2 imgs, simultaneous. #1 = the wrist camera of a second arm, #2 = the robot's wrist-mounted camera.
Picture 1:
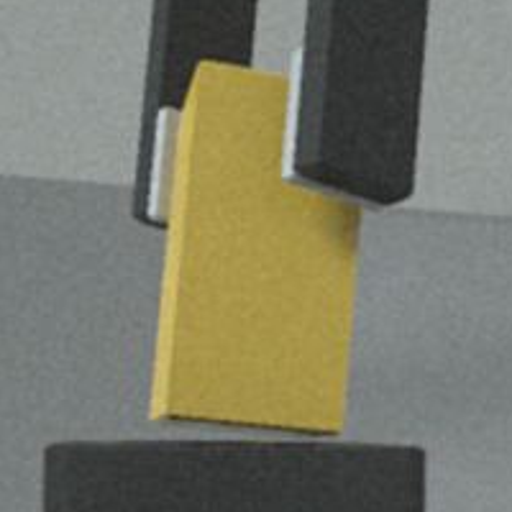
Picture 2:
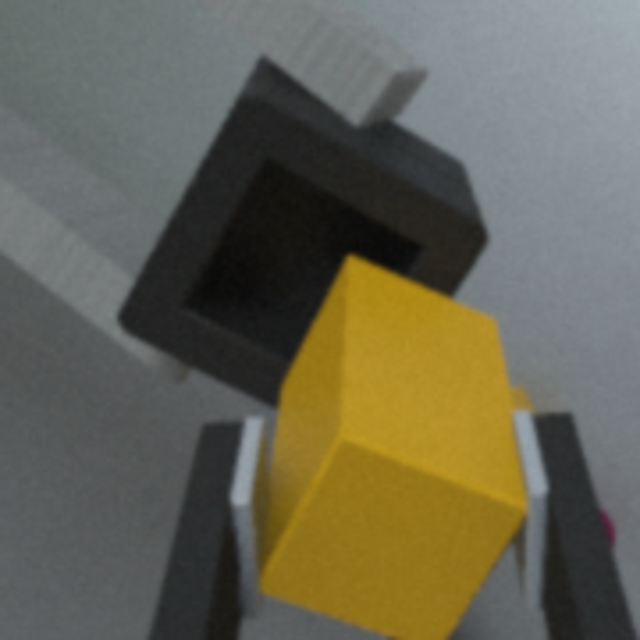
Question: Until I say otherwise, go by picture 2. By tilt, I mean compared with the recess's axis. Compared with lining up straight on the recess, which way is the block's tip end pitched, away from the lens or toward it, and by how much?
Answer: Toward the lens, 5°

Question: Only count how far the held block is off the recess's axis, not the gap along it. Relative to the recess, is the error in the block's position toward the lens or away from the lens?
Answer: Away from the lens

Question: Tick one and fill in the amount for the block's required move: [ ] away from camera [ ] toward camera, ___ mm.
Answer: Toward camera, 8.2 mm

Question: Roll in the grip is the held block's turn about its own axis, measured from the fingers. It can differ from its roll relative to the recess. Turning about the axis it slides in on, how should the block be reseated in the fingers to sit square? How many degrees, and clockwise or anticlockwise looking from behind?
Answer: 27 degrees anticlockwise

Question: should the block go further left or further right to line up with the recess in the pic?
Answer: further left

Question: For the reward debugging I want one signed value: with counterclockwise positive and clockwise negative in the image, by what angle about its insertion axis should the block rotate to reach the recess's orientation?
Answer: -5°

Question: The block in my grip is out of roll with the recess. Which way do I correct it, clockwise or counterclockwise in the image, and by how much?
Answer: Clockwise, by 5°.
